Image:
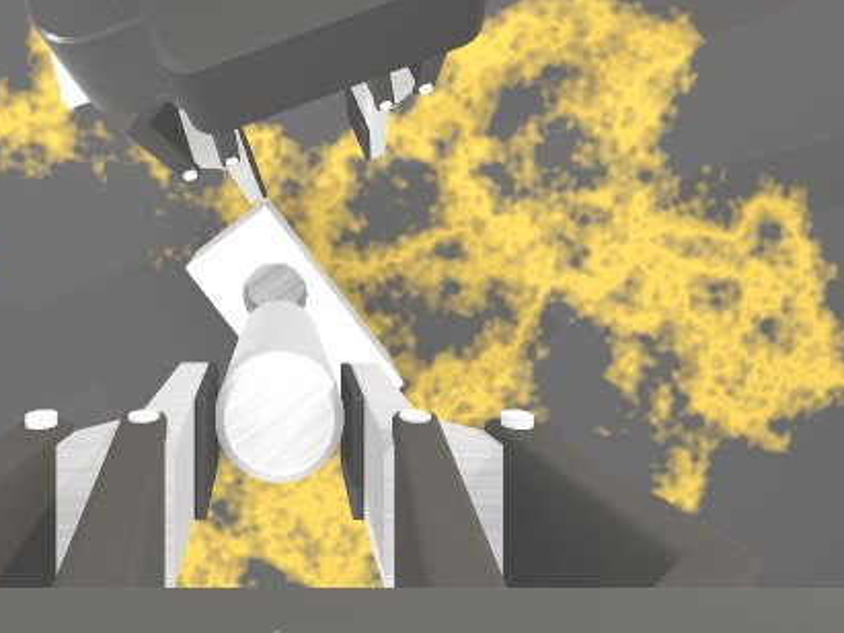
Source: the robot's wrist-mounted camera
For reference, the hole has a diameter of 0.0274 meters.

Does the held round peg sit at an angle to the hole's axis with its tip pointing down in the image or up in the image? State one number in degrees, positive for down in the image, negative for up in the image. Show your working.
Tip at (279, 338)
50 mm back along its center line: (279, 368)
If it were straight, that would be at (280, 389)
The difference has a component of 20.9 px up in the image
At about 3.65 px/mm, that's 20.9 / 3.65 = 5.7 mm
Its tail end leans asin(5.7 / 50) = 7° that way, so its tip points down in the image
Answer: 7
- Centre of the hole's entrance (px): (275, 296)
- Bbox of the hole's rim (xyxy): [243, 264, 307, 328]
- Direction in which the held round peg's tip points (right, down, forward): [0.00, 0.04, 1.00]

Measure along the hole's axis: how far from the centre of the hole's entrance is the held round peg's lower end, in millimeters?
Can't tell exactly when looking along the axis: about 56 to 88 mm. A look from the side would settle it.
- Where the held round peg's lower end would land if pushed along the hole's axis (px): (279, 298)
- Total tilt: 7°
